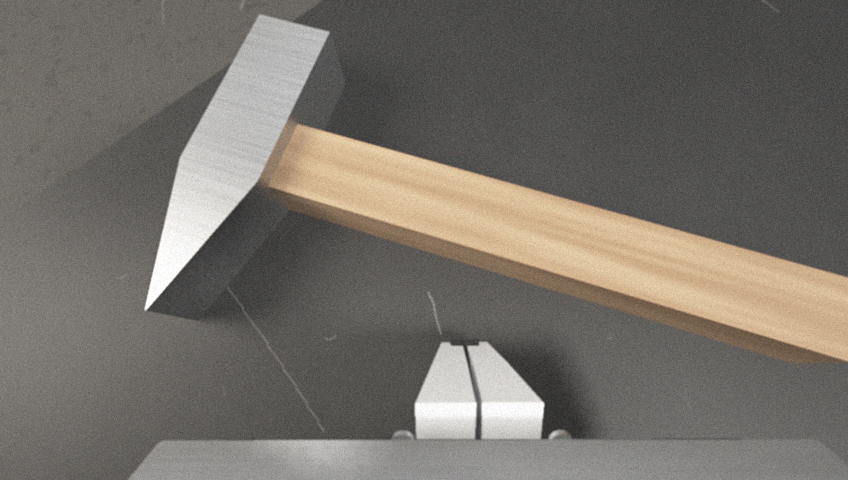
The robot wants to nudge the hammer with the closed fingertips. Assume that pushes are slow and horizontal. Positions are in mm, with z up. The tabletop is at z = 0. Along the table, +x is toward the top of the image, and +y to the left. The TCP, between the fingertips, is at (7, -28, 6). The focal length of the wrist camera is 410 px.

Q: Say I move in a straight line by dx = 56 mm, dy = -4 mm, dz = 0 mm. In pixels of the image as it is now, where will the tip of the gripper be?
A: (470, 205)

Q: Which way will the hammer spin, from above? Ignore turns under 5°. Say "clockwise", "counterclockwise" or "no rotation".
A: counterclockwise
